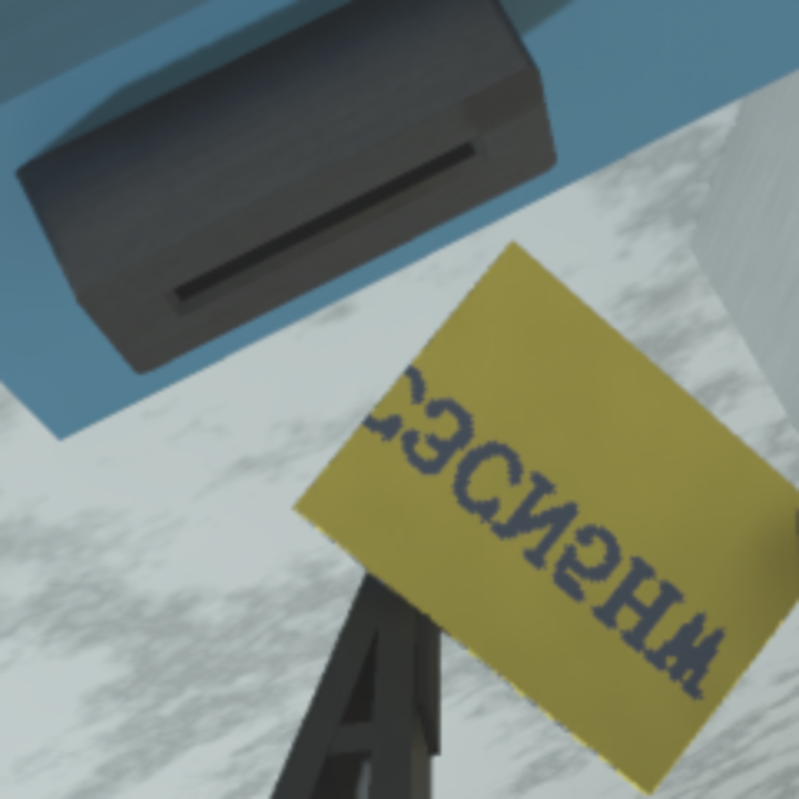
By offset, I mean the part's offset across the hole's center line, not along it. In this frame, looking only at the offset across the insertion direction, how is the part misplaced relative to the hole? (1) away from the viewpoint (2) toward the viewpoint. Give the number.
2
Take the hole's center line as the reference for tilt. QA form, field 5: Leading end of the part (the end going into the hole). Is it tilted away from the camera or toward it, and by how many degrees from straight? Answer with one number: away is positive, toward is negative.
-26°
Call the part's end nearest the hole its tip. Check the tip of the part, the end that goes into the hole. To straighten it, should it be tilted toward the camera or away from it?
Away from it
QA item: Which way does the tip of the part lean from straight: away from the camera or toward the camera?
The tip leans 26° toward the camera.
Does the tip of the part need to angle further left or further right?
Further right
